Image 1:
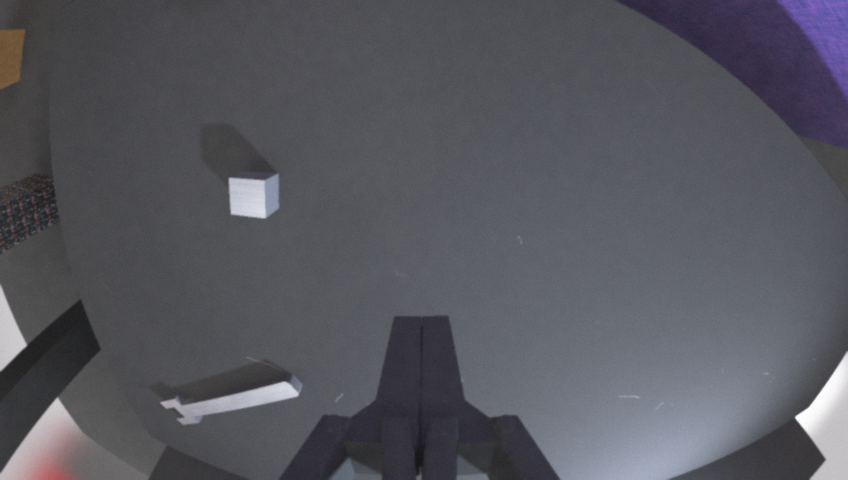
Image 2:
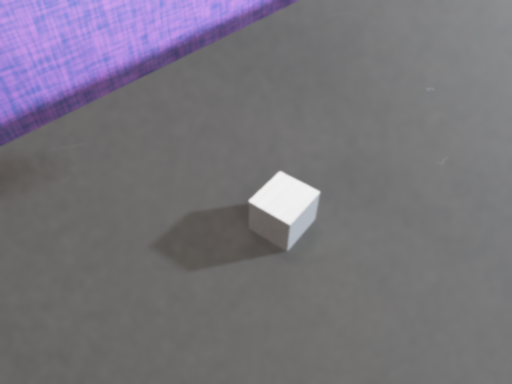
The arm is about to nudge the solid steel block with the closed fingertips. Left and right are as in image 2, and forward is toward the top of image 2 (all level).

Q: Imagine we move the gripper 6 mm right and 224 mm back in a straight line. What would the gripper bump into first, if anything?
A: Nothing
